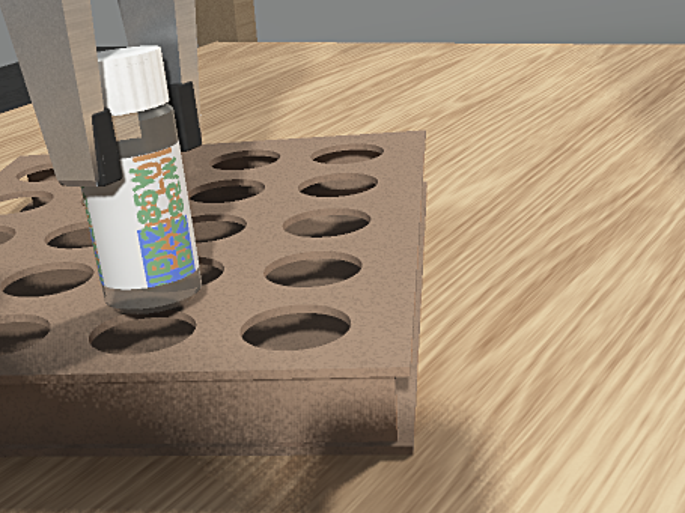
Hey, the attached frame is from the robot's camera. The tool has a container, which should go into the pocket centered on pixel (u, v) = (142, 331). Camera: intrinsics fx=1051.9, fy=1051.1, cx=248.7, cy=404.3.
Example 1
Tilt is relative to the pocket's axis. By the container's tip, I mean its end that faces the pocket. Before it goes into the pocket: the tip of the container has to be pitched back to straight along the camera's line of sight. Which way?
Away from the lens
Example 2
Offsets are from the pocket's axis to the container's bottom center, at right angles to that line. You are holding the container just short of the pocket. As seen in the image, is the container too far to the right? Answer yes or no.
Yes
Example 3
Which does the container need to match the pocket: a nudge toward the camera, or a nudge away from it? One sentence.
It needs a nudge toward the camera.
